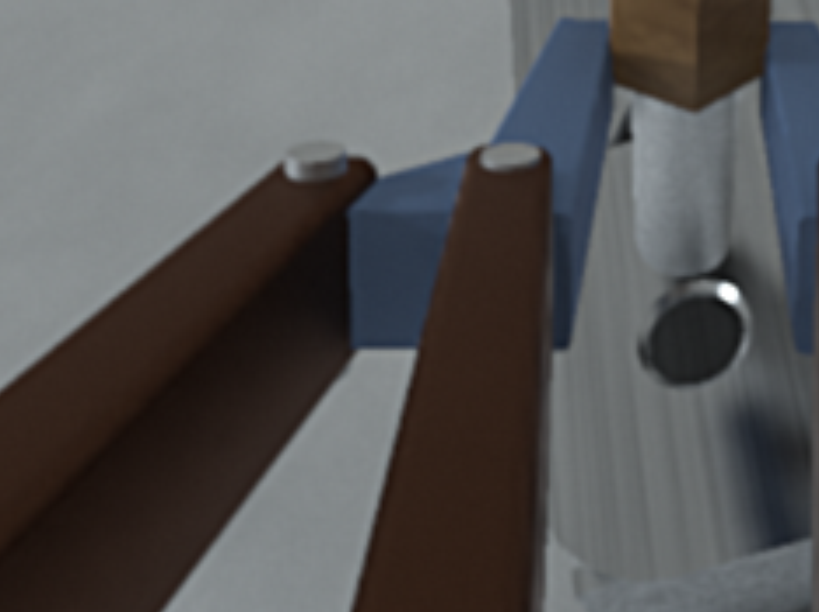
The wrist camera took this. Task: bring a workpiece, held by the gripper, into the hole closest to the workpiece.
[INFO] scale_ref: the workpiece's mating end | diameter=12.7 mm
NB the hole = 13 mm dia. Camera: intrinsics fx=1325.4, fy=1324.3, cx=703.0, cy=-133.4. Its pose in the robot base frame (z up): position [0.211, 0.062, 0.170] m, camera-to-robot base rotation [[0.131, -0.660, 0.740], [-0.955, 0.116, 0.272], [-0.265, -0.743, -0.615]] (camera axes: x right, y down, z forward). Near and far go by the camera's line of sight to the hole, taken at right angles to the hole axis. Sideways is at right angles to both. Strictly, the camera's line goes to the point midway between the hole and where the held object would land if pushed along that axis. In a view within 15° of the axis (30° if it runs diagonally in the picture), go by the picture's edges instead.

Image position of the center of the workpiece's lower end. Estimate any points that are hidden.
[683, 242]
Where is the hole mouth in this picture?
[693, 333]
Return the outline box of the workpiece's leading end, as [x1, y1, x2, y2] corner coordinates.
[649, 213, 717, 272]
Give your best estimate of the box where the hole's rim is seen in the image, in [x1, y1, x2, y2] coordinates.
[644, 287, 742, 381]
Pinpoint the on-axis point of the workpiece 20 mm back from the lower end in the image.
[684, 149]
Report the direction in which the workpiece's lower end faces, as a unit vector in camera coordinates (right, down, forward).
[-0.02, 0.76, 0.65]
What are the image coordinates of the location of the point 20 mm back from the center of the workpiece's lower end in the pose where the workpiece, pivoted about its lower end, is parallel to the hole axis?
[638, 150]
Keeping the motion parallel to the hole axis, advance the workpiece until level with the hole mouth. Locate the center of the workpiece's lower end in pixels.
[689, 255]
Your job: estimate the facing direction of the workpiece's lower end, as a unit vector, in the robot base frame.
[-0.02, 0.28, -0.96]
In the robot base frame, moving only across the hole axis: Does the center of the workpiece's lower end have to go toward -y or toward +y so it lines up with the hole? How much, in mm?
2.1 mm -y
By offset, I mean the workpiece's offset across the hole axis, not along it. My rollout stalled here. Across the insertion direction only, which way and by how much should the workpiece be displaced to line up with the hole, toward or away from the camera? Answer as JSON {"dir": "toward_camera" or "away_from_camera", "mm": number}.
{"dir": "toward_camera", "mm": 10.8}
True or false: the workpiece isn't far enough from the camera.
False
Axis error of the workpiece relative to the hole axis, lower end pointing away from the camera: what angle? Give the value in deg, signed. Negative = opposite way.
8
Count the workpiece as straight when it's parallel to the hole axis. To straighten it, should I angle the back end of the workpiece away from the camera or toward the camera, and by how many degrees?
Away from the camera, 8 degrees
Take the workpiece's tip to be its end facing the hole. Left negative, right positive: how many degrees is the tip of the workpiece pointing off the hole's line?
-15°
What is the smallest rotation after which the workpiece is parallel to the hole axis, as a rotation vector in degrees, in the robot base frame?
[-16, -1, 0]
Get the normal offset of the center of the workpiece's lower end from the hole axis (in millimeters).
11.6
